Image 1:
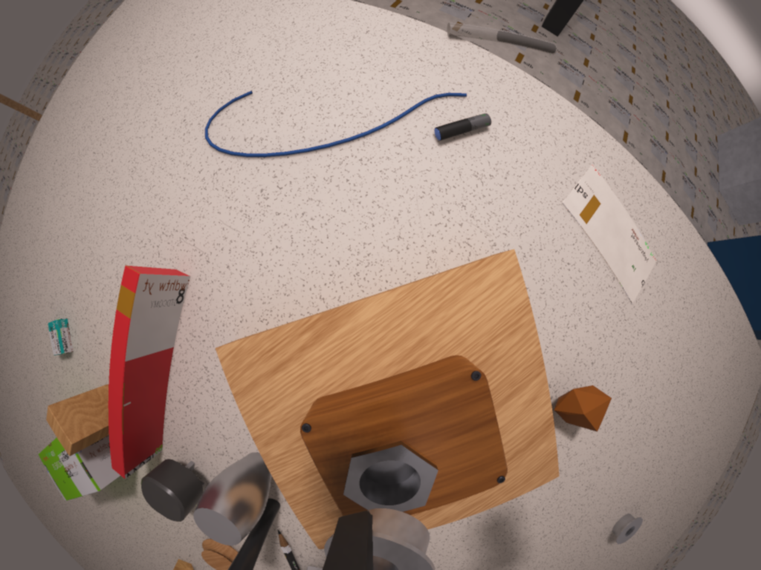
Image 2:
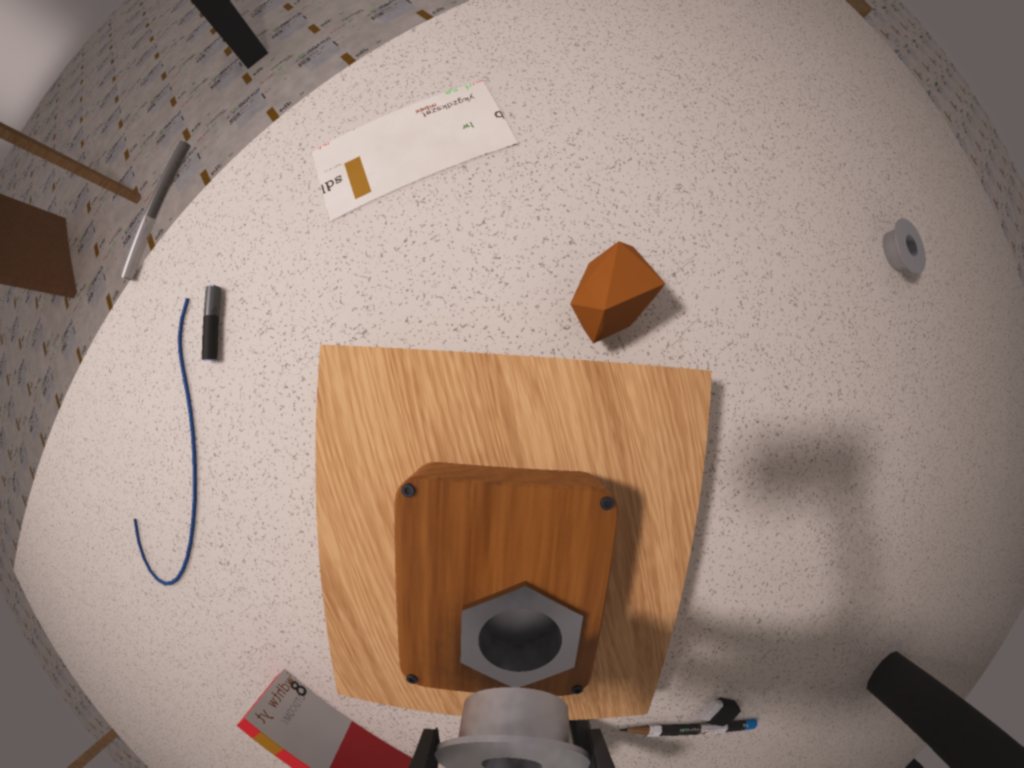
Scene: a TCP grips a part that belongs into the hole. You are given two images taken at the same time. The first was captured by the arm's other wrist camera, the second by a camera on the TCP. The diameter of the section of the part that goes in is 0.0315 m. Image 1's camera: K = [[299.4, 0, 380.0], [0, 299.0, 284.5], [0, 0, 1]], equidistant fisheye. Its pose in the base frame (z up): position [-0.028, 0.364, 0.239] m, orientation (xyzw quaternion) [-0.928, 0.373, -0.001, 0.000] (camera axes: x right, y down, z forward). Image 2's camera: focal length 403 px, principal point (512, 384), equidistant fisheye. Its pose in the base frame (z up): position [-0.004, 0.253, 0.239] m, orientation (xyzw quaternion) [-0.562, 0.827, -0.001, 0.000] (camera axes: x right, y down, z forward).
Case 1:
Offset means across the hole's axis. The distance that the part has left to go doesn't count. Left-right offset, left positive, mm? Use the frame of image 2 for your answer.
2.0 mm
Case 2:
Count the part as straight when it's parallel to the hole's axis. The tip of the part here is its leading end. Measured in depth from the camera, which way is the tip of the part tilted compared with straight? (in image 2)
Toward the camera
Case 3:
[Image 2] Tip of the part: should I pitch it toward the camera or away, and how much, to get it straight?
Away, 18.2°
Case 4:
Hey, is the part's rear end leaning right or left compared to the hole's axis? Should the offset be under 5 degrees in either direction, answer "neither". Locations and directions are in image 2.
neither
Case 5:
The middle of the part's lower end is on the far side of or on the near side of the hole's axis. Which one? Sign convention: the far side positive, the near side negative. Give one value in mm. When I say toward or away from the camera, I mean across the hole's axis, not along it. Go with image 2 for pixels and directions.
-0.6
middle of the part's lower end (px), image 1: (392, 532)
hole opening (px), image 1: (390, 484)
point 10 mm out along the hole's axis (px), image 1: (390, 495)
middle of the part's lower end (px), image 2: (515, 710)
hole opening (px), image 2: (520, 642)
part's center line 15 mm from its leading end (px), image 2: (512, 752)
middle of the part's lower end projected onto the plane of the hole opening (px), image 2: (515, 640)
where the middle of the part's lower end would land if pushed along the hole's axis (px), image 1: (389, 481)
